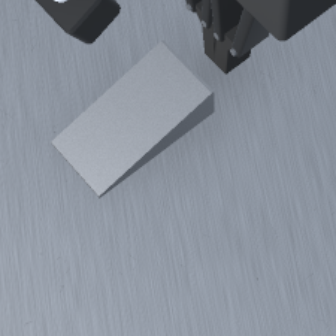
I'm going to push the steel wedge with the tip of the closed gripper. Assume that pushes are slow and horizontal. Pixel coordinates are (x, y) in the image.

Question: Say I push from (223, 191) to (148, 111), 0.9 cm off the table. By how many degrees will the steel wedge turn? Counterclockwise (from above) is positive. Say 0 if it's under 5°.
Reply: 0
